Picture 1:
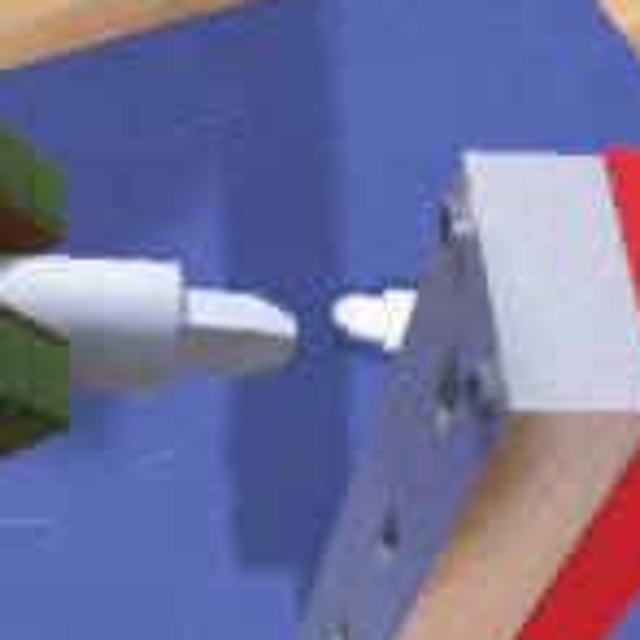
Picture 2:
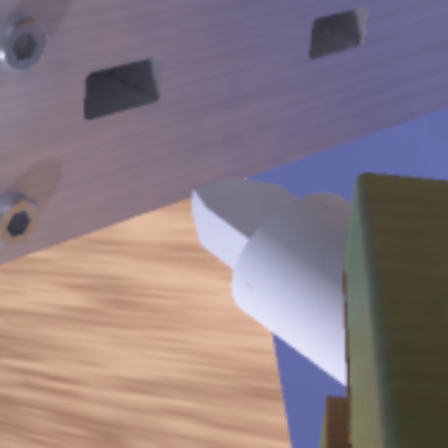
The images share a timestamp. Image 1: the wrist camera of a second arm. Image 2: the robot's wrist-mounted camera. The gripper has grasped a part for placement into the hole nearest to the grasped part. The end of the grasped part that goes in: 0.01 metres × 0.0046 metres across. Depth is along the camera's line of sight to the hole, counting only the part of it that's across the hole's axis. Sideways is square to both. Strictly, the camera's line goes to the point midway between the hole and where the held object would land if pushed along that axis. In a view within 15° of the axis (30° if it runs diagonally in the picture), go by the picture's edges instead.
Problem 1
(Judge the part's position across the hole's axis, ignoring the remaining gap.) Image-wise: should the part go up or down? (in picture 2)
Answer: Up

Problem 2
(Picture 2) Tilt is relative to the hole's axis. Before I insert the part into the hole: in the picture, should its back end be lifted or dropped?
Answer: Lifted
